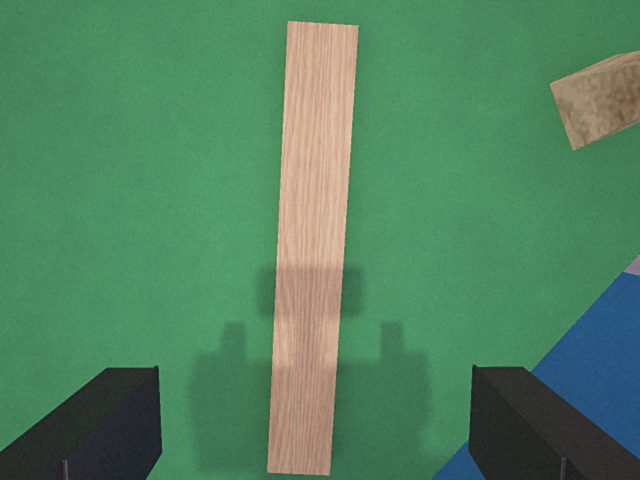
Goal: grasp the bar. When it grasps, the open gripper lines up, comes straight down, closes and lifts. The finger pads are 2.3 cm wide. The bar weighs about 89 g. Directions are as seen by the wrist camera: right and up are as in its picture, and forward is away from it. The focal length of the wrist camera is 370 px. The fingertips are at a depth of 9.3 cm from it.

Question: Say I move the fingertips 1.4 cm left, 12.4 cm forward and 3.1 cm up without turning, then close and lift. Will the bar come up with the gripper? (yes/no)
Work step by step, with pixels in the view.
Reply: Open fingertips: (227, 259) and (360, 259)
Their height above the table: 1.7 cm
Way in: clear.
Between the pads: nothing. They close 0.3 cm short of it.
Answer: no
